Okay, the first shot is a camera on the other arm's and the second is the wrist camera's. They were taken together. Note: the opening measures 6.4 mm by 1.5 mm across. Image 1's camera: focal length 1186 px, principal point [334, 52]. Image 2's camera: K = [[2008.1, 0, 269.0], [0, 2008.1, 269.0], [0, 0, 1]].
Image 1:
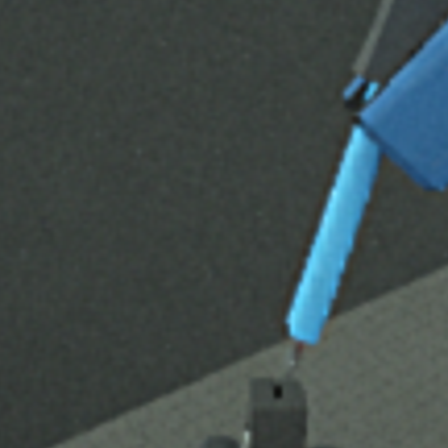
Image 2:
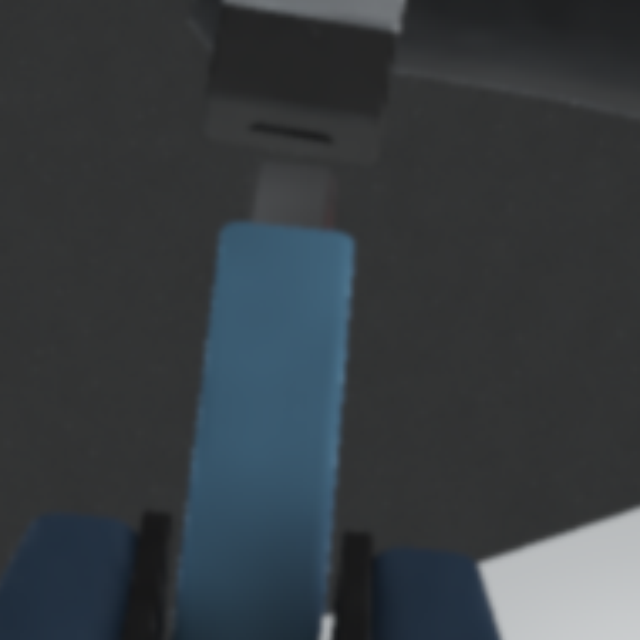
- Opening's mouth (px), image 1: [278, 391]
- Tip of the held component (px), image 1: [288, 371]
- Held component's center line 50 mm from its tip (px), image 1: [405, 36]
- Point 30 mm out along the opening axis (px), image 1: [299, 181]
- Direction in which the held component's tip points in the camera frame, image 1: [-0.33, 0.94, 0.08]
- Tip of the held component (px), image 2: [294, 169]
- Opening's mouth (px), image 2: [291, 132]
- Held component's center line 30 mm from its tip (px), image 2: [255, 556]
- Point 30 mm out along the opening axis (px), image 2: [216, 540]
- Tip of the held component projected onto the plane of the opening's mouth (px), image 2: [302, 128]
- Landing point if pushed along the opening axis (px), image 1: [285, 394]
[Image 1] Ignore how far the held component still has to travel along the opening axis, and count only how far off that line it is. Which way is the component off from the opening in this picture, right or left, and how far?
Right, 1.0 mm
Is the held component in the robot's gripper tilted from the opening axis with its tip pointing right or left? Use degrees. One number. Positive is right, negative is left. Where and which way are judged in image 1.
-13
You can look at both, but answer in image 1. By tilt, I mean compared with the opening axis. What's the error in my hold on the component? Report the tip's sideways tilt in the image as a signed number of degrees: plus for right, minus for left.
-13°
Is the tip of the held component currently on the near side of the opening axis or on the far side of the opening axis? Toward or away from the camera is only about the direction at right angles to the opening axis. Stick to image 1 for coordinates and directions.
Near side
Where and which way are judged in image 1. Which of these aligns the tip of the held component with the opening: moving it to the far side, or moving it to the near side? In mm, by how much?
Far side, 0.6 mm
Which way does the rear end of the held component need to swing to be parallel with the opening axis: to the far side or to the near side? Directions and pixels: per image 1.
Far side
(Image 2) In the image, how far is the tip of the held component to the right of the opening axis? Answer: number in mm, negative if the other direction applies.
0.7
